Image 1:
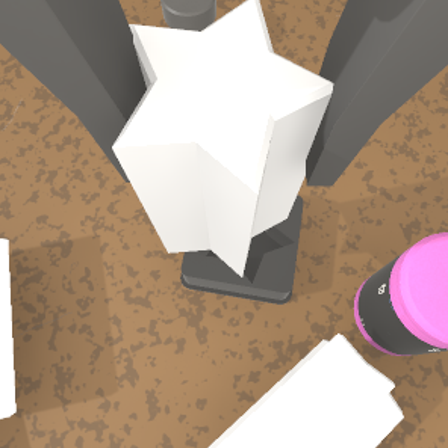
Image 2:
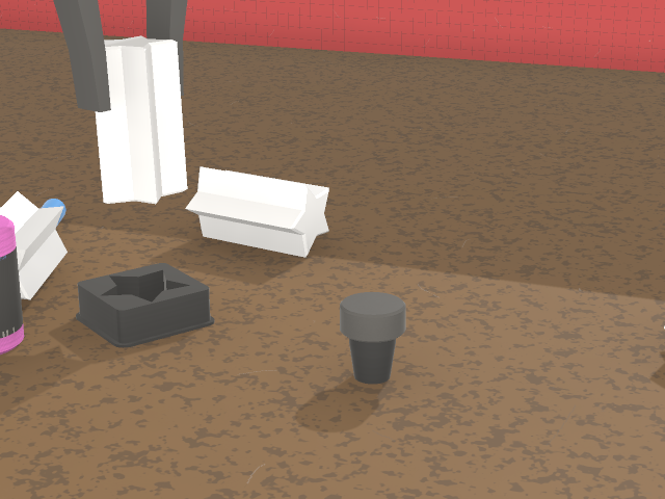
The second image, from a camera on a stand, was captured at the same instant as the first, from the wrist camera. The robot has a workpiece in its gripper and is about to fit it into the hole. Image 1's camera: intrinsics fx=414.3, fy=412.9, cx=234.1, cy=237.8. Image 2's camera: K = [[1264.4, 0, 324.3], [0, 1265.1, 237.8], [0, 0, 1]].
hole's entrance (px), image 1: (244, 234)
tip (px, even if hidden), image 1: (222, 218)
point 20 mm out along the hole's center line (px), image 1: (245, 217)
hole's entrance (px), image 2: (143, 285)
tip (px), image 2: (141, 194)
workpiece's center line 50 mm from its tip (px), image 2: (133, 91)
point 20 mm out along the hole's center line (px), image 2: (140, 246)
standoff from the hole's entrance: 41.6 mm
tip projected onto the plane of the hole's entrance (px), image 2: (146, 276)
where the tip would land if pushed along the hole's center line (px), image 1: (223, 253)

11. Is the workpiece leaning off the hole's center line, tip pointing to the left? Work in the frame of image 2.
no

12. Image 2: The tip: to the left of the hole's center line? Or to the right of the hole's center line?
right

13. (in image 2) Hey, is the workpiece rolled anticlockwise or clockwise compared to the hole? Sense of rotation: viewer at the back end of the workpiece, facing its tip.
anticlockwise

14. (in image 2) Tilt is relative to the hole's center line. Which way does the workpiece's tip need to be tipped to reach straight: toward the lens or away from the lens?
Away from the lens, by 2°.

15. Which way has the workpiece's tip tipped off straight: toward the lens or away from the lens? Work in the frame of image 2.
Toward the lens, by 2°.

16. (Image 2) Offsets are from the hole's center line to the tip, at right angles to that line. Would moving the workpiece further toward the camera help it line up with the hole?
Yes

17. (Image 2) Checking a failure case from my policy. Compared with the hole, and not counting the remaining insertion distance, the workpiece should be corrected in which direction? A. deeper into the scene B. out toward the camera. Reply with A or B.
B
